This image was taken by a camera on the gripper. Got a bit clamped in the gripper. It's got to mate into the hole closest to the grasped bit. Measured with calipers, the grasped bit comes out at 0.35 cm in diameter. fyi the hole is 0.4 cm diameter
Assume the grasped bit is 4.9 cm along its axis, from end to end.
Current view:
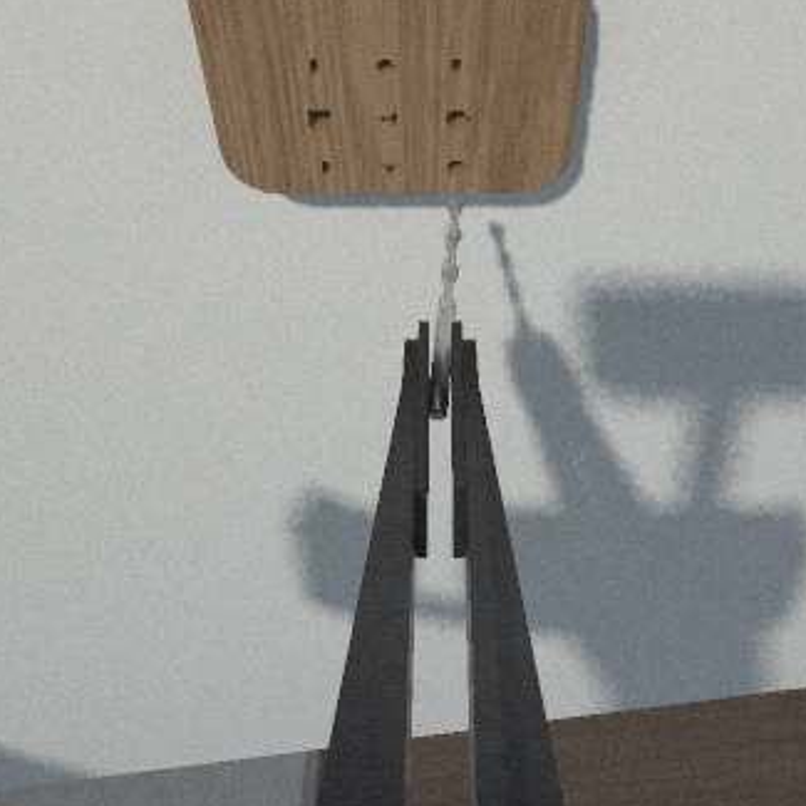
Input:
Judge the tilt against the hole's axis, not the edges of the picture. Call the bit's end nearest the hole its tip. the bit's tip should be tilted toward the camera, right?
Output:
no

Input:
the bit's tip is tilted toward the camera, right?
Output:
yes

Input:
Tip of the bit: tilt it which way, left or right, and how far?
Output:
4.7° to the left

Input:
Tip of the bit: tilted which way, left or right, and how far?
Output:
4.7° to the right

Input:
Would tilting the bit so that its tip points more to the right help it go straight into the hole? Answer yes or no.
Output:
no
